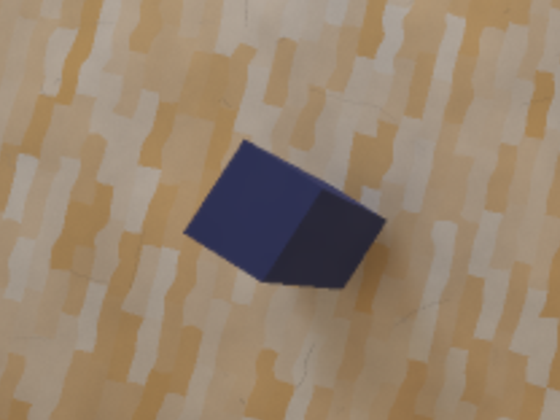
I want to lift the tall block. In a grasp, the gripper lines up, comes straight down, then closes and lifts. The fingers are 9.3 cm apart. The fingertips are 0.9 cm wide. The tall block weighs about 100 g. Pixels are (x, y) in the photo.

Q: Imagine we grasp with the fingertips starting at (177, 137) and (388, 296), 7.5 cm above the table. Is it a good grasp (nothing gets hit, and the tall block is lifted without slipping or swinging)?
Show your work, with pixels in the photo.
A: Way in: clear.
The fingers overlap it by 3.5 cm from their tips.
Width at the pads: 2.9 cm
Once gripped, the pads press on it head-on.
Weight: about 100 g
Center of mass: (300, 225), 0.1 cm horizontally from the middle of where it's gripped
The pads can hold that.
Answer: Yes.
